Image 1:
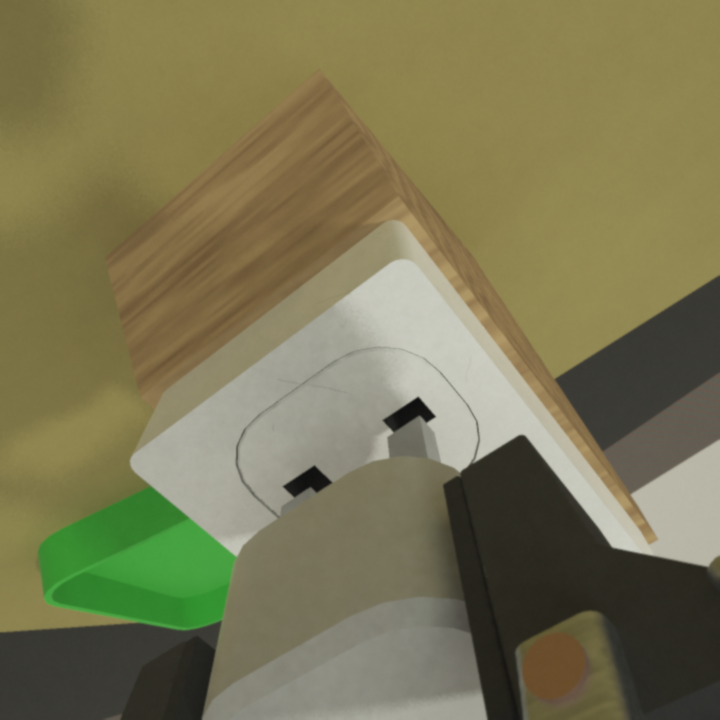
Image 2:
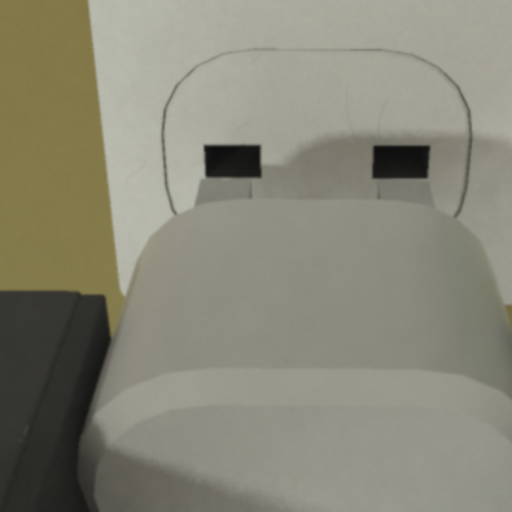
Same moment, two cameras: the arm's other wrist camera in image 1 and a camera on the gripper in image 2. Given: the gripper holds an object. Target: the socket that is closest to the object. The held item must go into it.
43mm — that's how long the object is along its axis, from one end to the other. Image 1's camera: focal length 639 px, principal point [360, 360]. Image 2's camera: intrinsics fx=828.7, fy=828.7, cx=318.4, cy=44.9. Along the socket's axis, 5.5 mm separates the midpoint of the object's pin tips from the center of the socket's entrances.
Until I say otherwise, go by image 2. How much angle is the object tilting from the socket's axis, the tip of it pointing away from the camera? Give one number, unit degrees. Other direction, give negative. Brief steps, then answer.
If it were straight, the object would be seen about 34° from end-on
It's seen about 34° from end-on
Its tail end leans 34 - 34 = 0°
Answer: 0
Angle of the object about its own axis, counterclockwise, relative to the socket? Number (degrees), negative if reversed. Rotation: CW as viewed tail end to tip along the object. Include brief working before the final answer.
Across its tip, its midline runs from [201, 190] to [427, 191]
Matched to the socket, that would run from [201, 190] to [427, 191]
So it's rolled about 0°
Answer: 0
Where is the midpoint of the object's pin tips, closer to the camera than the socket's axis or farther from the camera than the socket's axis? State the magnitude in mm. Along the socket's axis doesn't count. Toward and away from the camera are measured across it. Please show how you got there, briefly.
Image 2: tip at [314, 191], socket at [316, 161]
Image 1: tip at [355, 468], socket at [357, 452]
Let g be the gap along the axis, d the offset away from image 2's camera, and s the offset to the right in image 2
s ≈ -0.3 mm
In image 2 it looks 3.6 mm out along the axis: 0.52 g + 0.85 d = 3.6
In image 1 it looks 2.5 mm out along the axis: 0.59 g - 0.64 d + 0.49 s = 2.5
Solving: g = 5.5 mm, d = 0.9 mm
Answer: 0.9 mm farther
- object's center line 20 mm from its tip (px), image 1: [358, 560]
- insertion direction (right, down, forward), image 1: [-0.02, -0.47, 0.88]
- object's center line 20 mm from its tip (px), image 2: [314, 300]
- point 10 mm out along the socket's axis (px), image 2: [317, 206]
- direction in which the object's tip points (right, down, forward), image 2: [0.00, -0.40, 0.92]
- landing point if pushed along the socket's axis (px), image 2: [314, 167]
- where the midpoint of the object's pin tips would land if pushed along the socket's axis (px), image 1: [355, 448]
